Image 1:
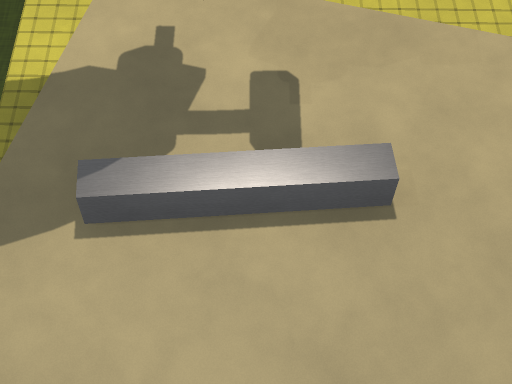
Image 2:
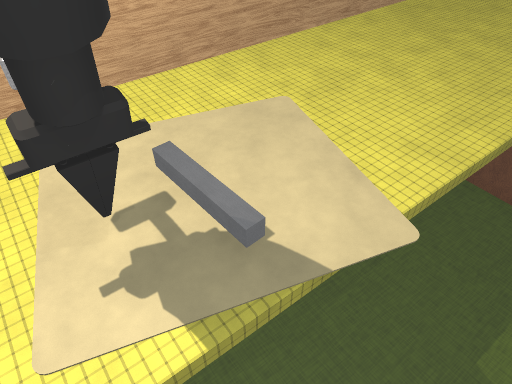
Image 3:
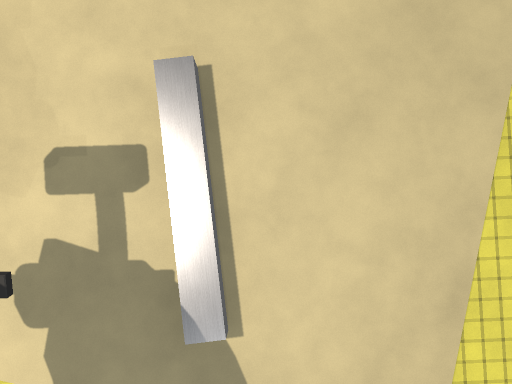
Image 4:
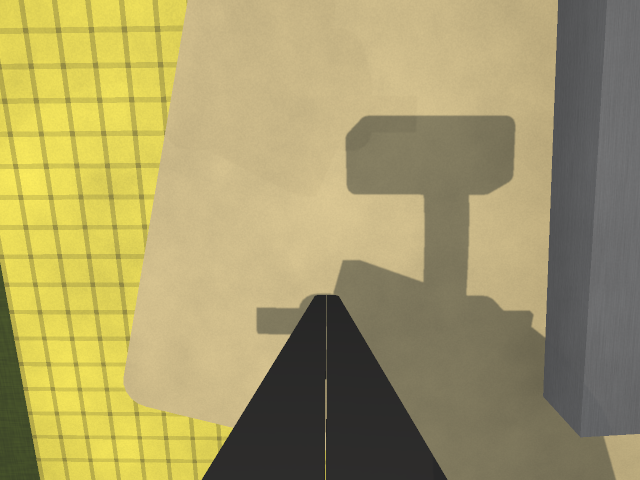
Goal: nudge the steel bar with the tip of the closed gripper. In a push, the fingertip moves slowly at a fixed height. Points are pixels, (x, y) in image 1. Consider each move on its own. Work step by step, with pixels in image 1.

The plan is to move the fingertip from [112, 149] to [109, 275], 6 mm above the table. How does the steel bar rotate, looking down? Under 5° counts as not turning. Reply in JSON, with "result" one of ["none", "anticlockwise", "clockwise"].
Center of mass: [238, 183]
Looking along the push, its line passes 77 mm right of the center of mass.
Pushing on the right turns it counterclockwise.
Answer: {"result": "anticlockwise"}

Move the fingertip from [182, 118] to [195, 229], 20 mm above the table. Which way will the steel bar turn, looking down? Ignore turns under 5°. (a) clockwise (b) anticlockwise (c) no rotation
Center of mass: [238, 183]
Looking along the push, its line passes 29 mm right of the center of mass.
Pushing on the right turns it counterclockwise.
Answer: b

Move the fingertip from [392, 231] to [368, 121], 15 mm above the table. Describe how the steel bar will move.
Center of mass: [238, 183]
Looking along the push, its line passes 86 mm right of the center of mass.
Pushing on the right turns it counterclockwise.
Answer: It slides, and turns counterclockwise by about 30° (seen from above).

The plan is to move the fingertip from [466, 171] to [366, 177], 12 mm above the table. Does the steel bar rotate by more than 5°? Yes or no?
Center of mass: [238, 183]
The line of the push goes through the center of mass.
That leaves almost no lever to turn it.
Answer: No

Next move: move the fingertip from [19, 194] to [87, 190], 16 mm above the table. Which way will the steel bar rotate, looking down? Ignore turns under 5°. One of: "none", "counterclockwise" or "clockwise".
Center of mass: [238, 183]
The line of the push goes through the center of mass.
That leaves almost no lever to turn it.
Answer: none
